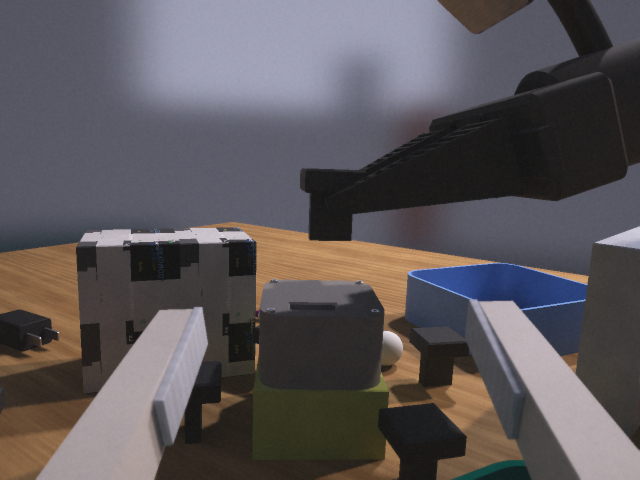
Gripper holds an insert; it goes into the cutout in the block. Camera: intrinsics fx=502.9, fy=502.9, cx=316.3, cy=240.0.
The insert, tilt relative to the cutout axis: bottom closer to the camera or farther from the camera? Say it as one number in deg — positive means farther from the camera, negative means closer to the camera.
-2
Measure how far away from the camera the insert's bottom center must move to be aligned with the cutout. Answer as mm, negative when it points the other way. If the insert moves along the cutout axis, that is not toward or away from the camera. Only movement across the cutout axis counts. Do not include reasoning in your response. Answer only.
-0.9
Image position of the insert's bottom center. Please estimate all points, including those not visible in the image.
(329, 239)
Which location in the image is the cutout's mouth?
(313, 306)
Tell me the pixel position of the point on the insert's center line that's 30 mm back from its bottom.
(332, 173)
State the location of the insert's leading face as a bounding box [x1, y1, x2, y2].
[308, 238, 351, 241]
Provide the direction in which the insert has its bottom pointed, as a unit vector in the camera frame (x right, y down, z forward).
[-0.03, 0.99, 0.14]
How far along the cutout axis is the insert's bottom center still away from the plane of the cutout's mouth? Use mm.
31.7 mm
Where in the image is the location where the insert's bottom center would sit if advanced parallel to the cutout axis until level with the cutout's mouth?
(327, 306)
